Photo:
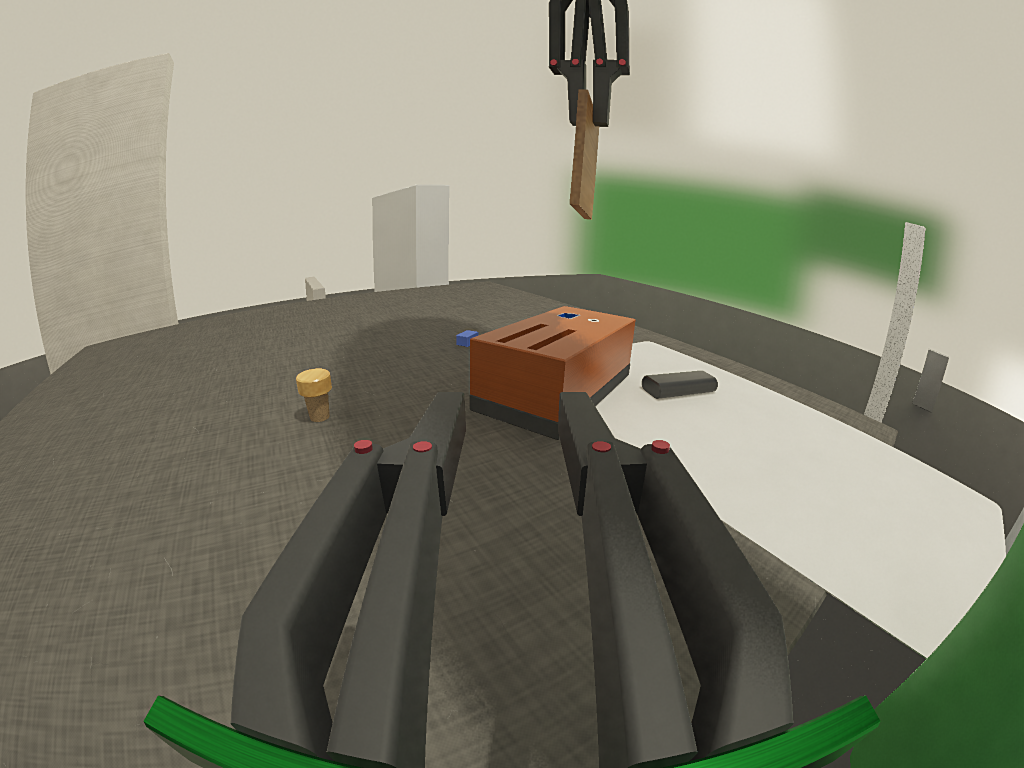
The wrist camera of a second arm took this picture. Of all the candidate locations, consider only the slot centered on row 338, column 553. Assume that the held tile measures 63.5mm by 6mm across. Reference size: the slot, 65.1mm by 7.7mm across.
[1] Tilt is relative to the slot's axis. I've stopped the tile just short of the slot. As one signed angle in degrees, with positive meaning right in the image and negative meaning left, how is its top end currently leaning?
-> 2.4°
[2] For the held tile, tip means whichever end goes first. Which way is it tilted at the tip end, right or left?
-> left
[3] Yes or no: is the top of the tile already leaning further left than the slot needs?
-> no
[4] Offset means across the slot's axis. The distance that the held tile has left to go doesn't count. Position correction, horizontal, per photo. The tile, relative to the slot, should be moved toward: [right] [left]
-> Left
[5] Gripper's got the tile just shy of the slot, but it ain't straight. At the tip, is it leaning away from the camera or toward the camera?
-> Toward
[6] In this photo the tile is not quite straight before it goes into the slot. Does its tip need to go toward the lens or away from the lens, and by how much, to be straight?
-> Away from the lens, 6.3°
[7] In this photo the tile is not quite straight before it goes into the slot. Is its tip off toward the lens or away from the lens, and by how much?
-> Toward the lens, 6.3°
